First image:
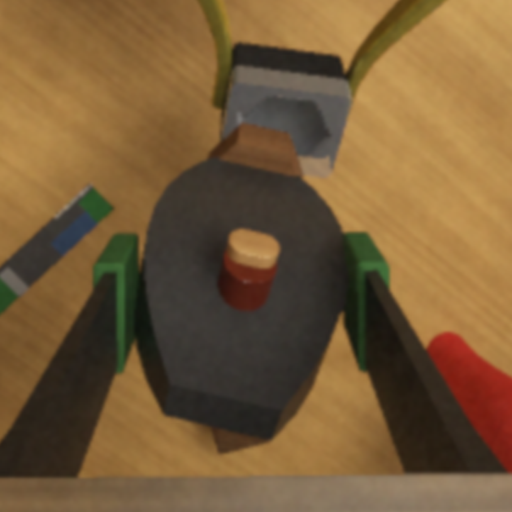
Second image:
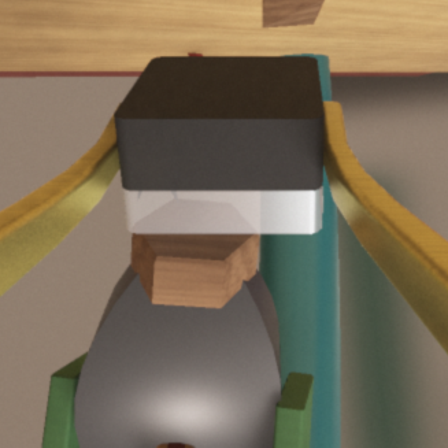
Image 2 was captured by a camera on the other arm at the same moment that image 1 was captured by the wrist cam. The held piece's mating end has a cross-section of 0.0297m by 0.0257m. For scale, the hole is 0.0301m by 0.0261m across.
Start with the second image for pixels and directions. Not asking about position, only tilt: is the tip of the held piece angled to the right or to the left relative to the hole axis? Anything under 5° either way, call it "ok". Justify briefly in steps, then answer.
Tip at (196, 227)
50 mm back along its center line: (183, 397)
If it were straight, that would be at (207, 387)
The difference has a component of 24.2 px to the left
At about 3.92 px/mm, that's 24.2 / 3.92 = 6.2 mm
Its back end leans asin(6.2 / 50) = 7° that way, so its tip points to the right
So: right

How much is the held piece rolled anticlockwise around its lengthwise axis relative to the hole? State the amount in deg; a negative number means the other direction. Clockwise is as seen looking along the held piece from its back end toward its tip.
-2

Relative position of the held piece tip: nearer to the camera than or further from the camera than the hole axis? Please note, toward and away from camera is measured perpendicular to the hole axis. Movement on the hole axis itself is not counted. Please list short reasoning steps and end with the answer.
The second image: tip at (196, 227), hole at (231, 185)
The first image: tip at (256, 159), hole at (283, 132)
Let g be the gap along the axis, d the offset away from the second image's camera, and s the offset to the right in the second image
s ≈ -8.3 mm
In the second image it looks 8.9 mm out along the axis: 0.85 g - 0.52 d - 0.02 s = 8.9
In the first image it looks 7.6 mm out along the axis: 0.63 g + 0.71 d + 0.31 s = 7.6
Solving: g = 12.3 mm, d = 3.4 mm
So: further

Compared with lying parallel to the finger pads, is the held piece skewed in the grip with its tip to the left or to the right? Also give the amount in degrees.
right, 6°

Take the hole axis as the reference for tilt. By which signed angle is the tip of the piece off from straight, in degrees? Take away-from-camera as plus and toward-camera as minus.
+3°

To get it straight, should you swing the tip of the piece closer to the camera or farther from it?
closer

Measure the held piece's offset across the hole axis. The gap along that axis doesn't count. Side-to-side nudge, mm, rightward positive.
8.3 mm
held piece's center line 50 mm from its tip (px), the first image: (239, 286)
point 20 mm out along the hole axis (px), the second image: (234, 259)
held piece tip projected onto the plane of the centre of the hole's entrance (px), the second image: (193, 181)
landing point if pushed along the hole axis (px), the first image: (256, 133)

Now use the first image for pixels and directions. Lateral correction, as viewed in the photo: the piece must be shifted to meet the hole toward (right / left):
Right

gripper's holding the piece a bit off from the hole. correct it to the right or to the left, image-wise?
to the right
